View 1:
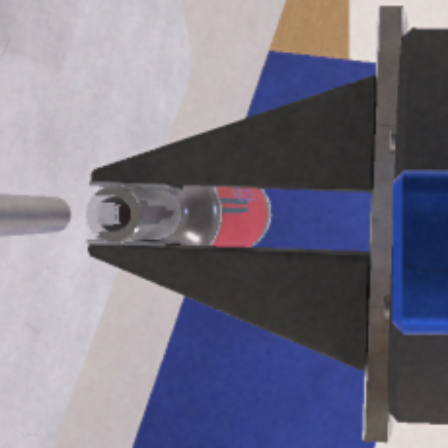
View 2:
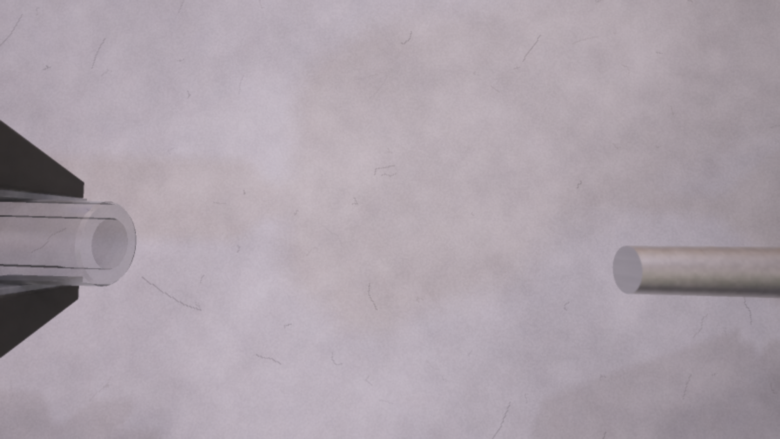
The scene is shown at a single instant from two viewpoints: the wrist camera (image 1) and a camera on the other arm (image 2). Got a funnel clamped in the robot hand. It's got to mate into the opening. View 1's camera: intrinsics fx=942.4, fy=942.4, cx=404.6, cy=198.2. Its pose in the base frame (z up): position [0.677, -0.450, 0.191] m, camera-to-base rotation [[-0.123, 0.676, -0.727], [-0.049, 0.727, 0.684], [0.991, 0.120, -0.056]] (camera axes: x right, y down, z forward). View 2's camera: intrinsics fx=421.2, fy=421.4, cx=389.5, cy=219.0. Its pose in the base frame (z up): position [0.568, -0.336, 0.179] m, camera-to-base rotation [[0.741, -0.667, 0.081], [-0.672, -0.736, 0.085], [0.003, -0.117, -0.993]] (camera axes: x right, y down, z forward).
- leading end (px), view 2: (626,269)
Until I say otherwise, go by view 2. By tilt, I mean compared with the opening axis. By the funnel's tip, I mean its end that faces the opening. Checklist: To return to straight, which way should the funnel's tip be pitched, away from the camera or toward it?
The tip should be pitched 6° away from the camera.
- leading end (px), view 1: (53,214)
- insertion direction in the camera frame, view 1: [0.01, 0.01, 1.00]
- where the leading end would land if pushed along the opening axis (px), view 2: (31,251)
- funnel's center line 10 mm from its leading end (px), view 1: (17,215)
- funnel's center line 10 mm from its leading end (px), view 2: (715,271)
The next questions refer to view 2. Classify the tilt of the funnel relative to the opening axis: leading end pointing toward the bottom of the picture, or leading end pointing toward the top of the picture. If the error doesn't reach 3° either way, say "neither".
neither
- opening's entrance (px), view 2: (110,243)
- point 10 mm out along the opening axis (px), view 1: (97,214)
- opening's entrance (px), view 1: (113,214)
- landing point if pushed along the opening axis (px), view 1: (173,213)
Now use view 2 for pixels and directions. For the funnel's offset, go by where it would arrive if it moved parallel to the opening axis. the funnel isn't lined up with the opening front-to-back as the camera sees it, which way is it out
forward, toward the camera
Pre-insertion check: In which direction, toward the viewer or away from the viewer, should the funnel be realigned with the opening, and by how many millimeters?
Away from the viewer, 13 mm
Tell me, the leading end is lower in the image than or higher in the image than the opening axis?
lower
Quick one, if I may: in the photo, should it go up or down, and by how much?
Up, 1 mm
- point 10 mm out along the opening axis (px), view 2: (178,245)
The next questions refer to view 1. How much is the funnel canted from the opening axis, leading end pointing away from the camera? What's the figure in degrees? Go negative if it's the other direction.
-6
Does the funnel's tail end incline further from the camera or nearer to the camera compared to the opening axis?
further
